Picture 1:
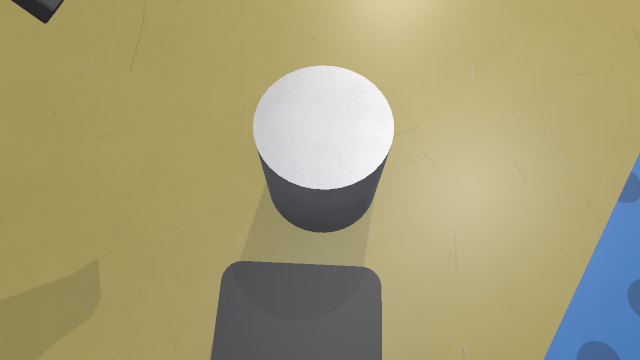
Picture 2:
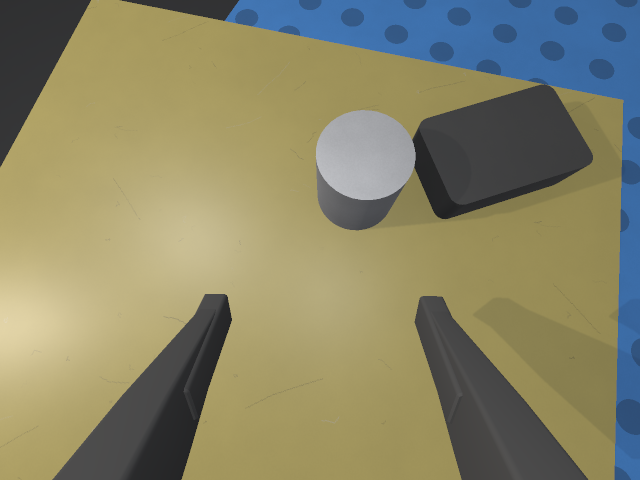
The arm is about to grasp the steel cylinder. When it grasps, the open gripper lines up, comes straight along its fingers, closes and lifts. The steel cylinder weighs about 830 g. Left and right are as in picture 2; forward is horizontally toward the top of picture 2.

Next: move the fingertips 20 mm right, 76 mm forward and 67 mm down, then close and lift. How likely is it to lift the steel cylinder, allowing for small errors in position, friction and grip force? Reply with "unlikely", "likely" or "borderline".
likely

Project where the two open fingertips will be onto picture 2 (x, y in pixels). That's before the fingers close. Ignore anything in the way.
(304, 179) and (408, 180)
